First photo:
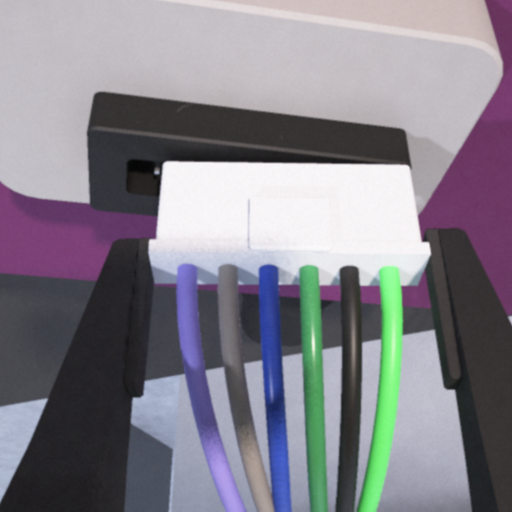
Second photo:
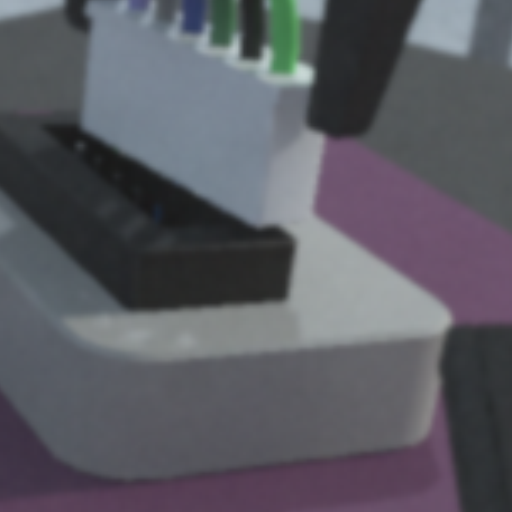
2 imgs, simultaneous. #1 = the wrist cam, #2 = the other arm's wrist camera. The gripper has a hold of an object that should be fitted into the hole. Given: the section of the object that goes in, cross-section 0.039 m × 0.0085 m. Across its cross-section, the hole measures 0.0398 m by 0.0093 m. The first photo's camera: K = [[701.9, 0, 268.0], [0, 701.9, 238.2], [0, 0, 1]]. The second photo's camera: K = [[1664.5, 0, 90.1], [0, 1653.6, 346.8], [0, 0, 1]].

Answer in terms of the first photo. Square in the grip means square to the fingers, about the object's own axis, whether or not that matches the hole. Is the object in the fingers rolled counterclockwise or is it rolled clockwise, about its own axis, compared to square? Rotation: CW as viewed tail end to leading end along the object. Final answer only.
Clockwise
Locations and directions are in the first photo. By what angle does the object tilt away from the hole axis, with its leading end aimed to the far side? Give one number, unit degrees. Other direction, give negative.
0
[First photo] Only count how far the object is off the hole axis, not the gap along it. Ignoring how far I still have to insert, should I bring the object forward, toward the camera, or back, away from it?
I should bring it back.
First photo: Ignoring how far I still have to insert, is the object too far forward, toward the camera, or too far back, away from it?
It's too far forward.
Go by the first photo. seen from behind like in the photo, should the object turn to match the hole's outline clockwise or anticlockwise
clockwise
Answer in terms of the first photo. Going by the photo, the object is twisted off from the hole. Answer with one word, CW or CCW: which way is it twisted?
CCW
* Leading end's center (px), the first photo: (285, 179)
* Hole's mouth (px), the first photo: (245, 189)
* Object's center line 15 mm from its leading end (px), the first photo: (288, 257)
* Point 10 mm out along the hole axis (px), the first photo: (245, 237)
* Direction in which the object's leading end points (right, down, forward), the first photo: [-0.01, -0.83, 0.56]
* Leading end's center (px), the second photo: (188, 171)
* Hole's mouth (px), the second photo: (127, 171)
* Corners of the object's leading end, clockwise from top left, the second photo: (79, 127), (132, 123), (312, 221), (255, 228)
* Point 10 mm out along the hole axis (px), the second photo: (136, 95)
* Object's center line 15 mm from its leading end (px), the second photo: (204, 55)
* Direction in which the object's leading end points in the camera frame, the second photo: [-0.10, 0.91, 0.41]
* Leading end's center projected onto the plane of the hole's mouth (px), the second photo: (187, 184)
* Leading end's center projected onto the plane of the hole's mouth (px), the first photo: (285, 171)
